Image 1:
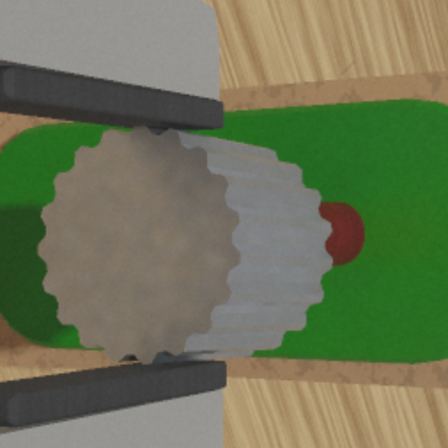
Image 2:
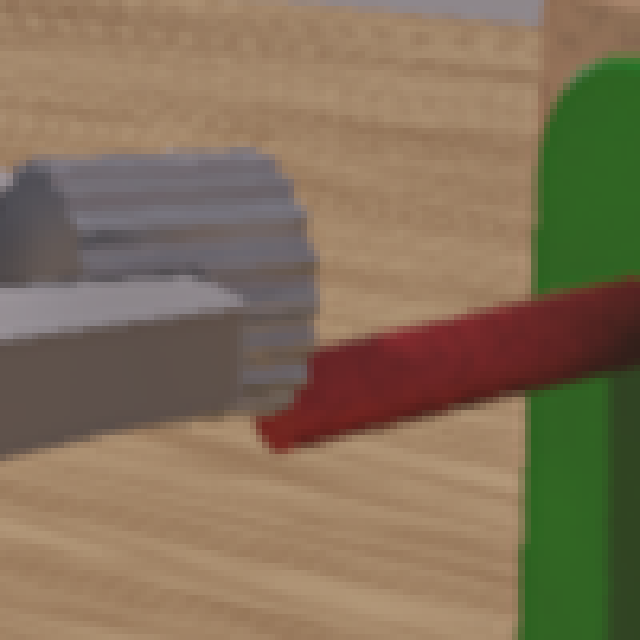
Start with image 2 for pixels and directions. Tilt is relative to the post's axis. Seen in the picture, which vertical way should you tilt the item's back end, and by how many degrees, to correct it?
Down, 6°
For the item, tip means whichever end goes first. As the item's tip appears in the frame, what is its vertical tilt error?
Tip tilted down
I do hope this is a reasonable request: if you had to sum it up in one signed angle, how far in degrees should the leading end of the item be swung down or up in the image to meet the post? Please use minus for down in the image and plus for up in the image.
+6°
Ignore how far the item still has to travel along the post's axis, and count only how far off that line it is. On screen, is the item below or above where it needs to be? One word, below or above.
above
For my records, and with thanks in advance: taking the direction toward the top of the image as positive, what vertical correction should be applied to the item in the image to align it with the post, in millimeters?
-9.0 mm
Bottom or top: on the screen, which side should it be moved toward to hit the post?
bottom
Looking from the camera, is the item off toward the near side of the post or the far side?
Near side
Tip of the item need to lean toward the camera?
No
